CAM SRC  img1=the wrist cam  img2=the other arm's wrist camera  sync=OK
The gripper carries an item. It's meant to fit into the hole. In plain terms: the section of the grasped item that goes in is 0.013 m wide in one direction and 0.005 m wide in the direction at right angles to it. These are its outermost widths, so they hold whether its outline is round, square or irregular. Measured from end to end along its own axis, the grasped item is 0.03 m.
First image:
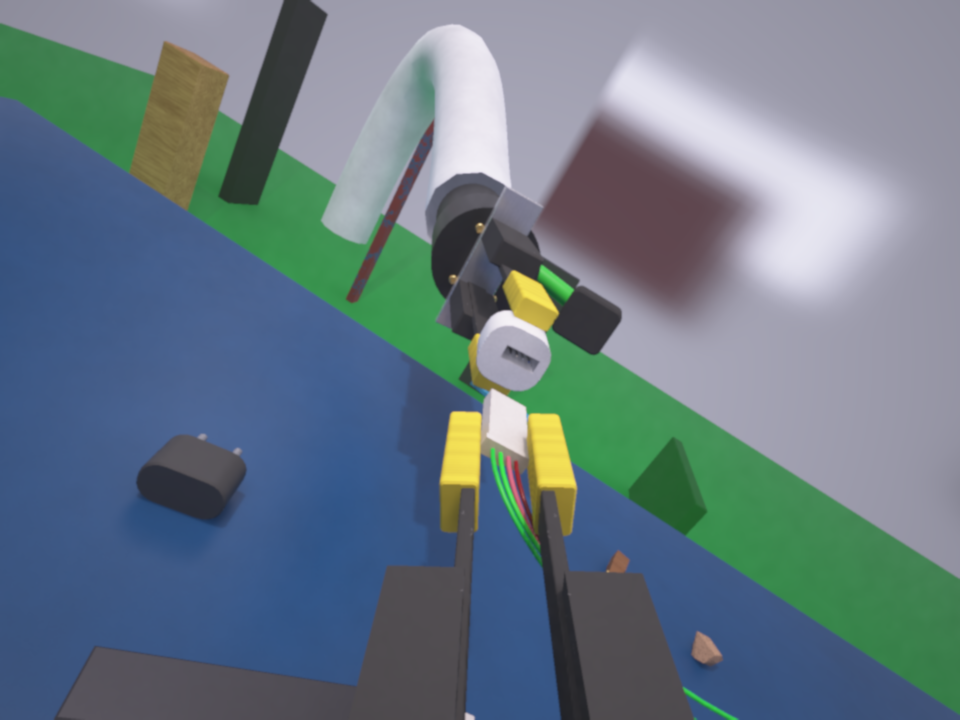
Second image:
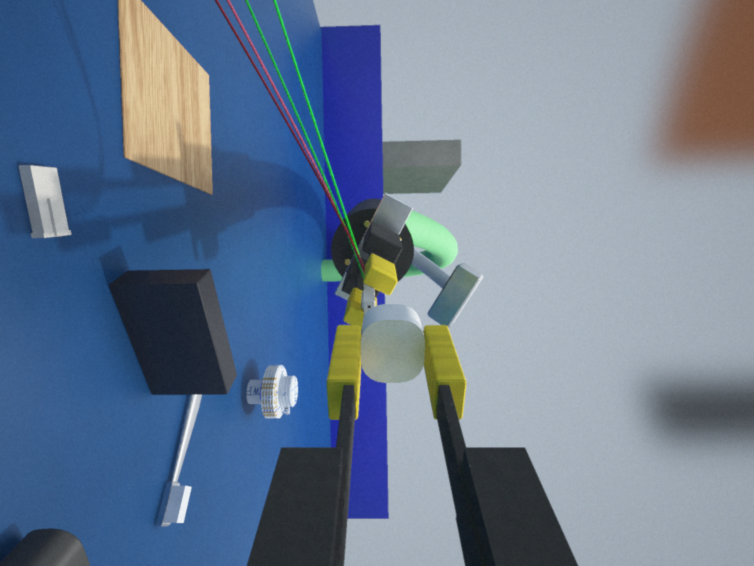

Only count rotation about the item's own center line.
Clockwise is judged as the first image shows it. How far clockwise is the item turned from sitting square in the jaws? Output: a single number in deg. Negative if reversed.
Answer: +30

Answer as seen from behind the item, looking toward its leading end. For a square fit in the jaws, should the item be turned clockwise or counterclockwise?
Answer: counterclockwise

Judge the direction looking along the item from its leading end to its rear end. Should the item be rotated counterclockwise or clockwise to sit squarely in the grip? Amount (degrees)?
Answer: clockwise, 30°

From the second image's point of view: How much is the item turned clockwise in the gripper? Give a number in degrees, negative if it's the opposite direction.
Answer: -30
